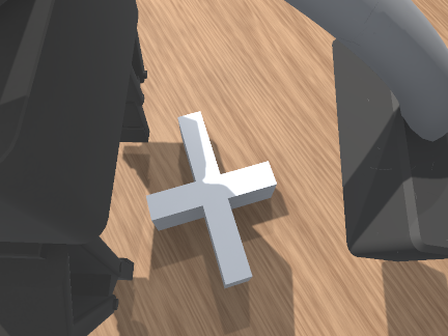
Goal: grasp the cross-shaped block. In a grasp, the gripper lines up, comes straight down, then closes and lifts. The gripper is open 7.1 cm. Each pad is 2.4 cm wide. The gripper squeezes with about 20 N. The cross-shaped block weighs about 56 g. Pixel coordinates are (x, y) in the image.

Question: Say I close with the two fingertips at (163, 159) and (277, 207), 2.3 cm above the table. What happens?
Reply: It's held firmly, and lifts cleanly.
